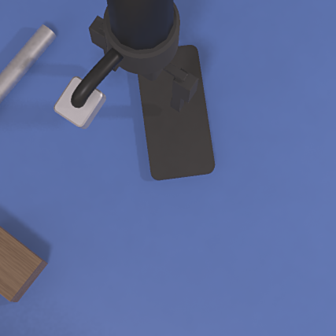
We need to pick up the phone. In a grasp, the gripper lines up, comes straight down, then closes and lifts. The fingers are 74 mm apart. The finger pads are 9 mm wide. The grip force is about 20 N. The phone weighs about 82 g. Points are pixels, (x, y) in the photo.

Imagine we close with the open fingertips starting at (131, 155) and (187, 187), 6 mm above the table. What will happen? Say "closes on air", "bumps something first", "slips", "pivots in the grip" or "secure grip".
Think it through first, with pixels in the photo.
Way in: clear.
The fingers overlap it by 3 mm from their tips.
They meet a corner or a slope.
That's too steep for friction to hold.
Answer: slips
